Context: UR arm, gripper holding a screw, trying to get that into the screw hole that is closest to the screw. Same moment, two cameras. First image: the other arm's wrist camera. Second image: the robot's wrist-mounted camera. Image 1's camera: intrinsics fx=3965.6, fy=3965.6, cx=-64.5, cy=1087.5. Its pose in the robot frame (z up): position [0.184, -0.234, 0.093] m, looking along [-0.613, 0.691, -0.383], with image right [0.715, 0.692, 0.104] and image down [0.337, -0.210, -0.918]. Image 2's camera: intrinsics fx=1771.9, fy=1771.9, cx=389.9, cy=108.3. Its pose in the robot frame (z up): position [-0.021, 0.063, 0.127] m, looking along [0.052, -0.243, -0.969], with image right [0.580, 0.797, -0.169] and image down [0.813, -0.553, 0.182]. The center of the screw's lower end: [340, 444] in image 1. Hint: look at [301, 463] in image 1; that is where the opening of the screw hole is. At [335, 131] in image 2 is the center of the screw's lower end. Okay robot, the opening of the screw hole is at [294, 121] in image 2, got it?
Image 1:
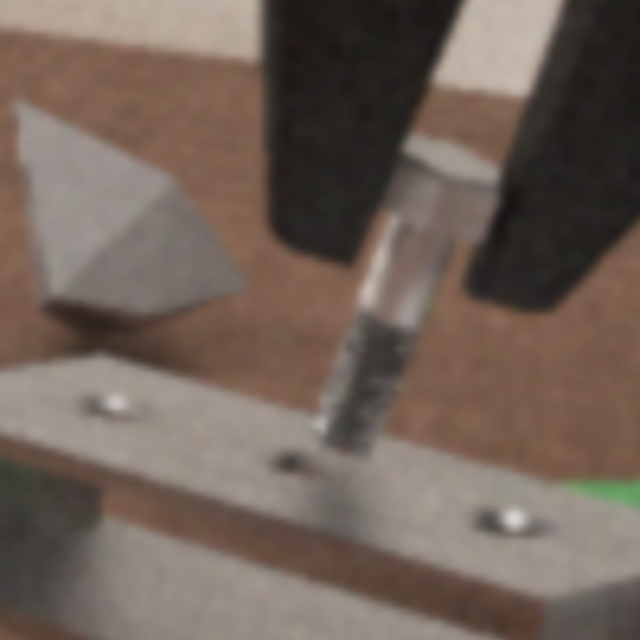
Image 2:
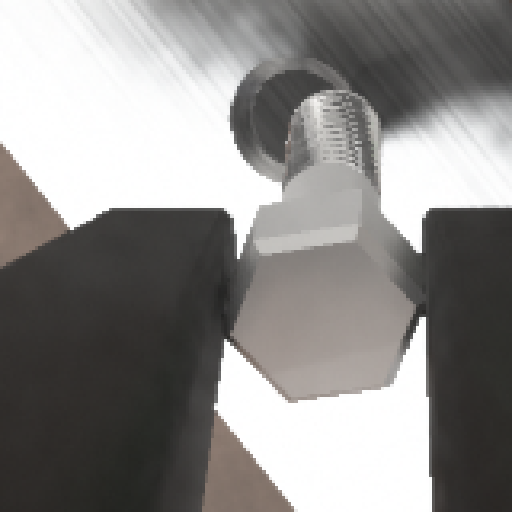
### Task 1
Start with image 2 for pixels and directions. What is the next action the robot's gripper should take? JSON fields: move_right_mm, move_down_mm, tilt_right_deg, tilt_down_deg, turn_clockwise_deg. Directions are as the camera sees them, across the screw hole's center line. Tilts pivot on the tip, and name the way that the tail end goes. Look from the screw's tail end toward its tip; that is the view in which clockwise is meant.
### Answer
{"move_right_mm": -3.1, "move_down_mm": -0.1, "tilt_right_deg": -10, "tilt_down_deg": -10, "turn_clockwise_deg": 0}

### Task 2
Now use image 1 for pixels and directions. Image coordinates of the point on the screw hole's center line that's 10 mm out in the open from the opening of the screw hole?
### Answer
[318, 346]

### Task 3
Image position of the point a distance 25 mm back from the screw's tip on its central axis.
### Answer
[447, 169]

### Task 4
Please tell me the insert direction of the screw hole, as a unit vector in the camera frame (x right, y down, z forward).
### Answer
[-0.10, 0.92, 0.38]

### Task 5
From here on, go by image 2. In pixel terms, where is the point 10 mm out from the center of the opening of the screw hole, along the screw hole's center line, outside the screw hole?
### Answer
[257, 153]

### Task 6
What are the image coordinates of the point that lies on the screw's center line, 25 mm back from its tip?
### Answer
[323, 312]

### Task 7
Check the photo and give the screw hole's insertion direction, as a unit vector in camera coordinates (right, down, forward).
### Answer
[0.17, -0.18, 0.97]

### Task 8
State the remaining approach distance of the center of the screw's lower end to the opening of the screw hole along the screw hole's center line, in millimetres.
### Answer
1.8 mm

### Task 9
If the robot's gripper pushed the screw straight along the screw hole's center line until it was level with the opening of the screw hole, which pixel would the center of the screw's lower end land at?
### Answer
[341, 125]

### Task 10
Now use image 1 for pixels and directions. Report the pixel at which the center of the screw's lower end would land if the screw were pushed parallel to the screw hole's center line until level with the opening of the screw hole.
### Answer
[337, 466]

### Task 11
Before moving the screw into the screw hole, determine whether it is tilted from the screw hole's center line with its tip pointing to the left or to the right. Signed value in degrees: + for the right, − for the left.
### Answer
-12

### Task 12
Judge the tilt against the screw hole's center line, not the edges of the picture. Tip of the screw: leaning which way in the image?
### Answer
Left
